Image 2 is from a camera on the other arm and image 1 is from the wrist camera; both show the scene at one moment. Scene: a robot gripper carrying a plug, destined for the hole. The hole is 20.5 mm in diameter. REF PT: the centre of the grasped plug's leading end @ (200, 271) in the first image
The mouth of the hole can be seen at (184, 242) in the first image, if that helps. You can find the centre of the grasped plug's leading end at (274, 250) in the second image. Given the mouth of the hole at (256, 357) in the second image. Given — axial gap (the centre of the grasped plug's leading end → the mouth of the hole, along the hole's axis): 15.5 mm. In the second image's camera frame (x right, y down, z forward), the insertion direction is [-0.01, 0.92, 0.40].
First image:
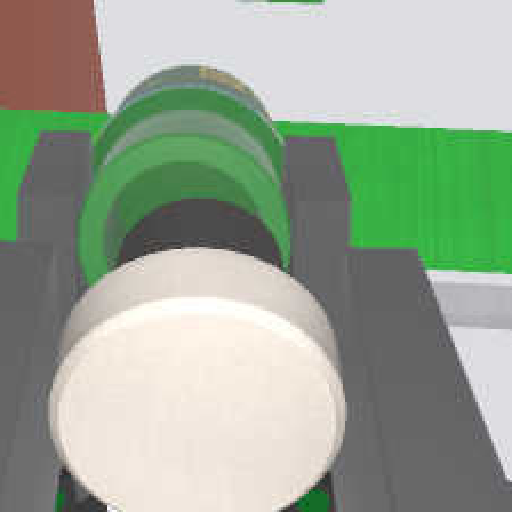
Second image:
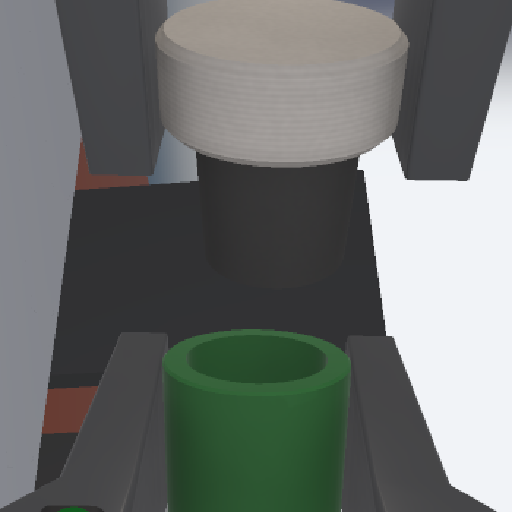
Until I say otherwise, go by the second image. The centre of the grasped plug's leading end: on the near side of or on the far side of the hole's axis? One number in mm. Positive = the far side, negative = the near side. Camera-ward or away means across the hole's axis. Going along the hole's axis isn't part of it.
-0.1
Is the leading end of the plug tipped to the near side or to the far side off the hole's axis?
Far side
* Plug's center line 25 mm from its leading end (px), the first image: (197, 407)
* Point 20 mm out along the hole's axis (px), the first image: (180, 280)
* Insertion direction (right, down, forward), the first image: [-0.01, -0.31, 0.95]
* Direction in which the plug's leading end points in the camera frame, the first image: [0.00, -0.59, 0.81]
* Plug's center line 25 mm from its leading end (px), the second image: (280, 57)
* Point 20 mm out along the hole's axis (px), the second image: (259, 216)
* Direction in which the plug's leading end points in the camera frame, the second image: [-0.01, 0.75, 0.67]
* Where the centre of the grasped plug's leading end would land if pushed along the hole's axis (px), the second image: (271, 357)
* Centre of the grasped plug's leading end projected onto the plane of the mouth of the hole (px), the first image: (200, 243)
